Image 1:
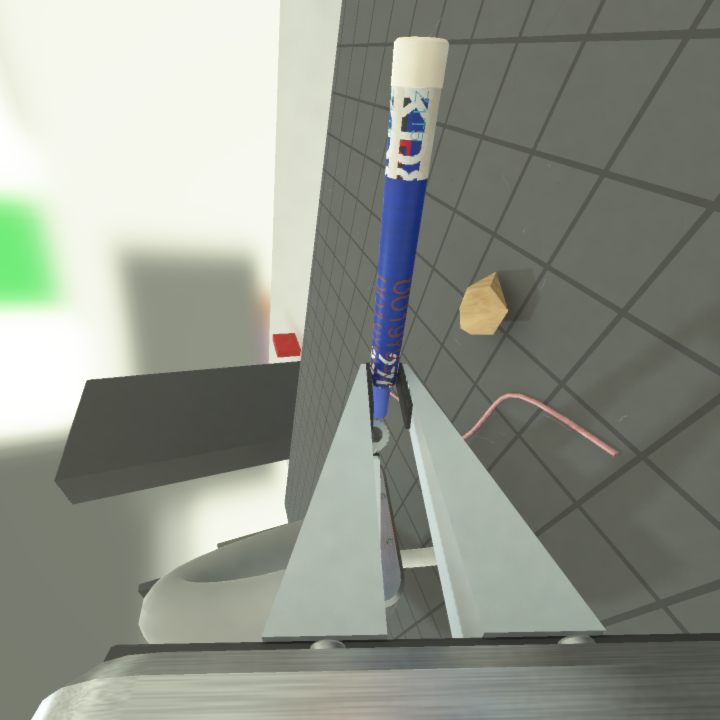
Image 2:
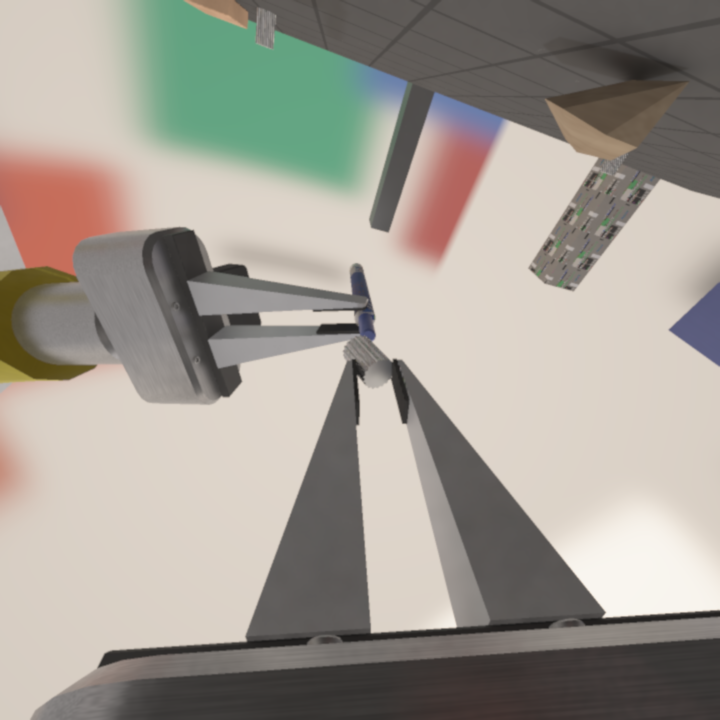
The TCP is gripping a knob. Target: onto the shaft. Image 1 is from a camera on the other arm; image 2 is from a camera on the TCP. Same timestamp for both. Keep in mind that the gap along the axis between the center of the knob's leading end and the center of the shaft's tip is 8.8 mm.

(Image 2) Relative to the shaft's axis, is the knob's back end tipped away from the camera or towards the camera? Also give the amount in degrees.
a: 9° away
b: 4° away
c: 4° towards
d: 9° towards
a

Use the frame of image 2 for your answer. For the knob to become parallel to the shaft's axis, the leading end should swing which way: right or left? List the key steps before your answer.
Leading end at (357, 349)
20 mm back along its center line: (377, 371)
If it were straight, that would be at (359, 370)
The difference has a component of 17.4 px right
At about 2.29 px/mm, that's 17.4 / 2.29 = 7.6 mm
Its back end leans asin(7.6 / 20) = 22° that way, so its leading end points left
So: right
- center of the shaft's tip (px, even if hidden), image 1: (378, 413)
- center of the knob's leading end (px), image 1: (374, 434)
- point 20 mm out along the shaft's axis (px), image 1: (376, 437)
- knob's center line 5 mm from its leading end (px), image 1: (372, 436)
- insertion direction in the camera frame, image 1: [0.03, -0.75, -0.66]
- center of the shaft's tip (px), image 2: (368, 336)
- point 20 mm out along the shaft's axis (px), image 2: (371, 355)
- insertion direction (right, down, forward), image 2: [-0.06, -0.50, 0.86]
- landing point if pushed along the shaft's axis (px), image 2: (356, 341)
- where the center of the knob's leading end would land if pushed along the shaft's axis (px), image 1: (375, 423)

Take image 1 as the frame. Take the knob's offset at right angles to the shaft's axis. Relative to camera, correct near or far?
Far

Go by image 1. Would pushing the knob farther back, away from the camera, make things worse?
No
